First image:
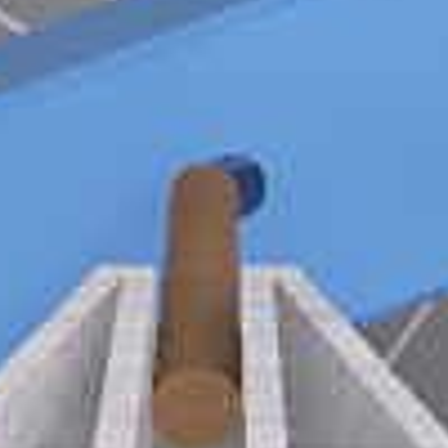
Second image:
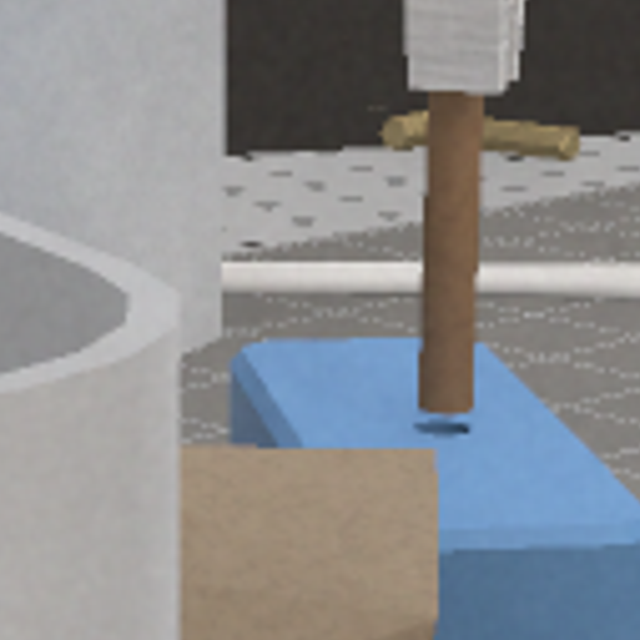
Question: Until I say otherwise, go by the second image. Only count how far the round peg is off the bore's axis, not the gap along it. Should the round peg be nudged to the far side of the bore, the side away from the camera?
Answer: No
